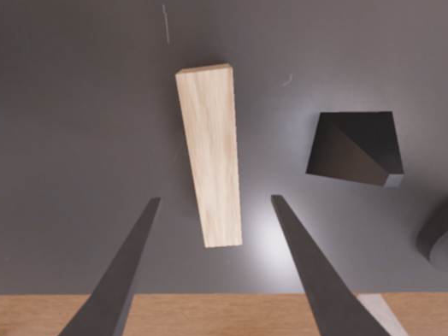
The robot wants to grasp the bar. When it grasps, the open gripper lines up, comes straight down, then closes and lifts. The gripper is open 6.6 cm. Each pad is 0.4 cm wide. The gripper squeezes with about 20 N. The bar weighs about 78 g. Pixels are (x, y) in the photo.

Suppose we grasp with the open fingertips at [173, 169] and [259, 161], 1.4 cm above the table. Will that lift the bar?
Yes
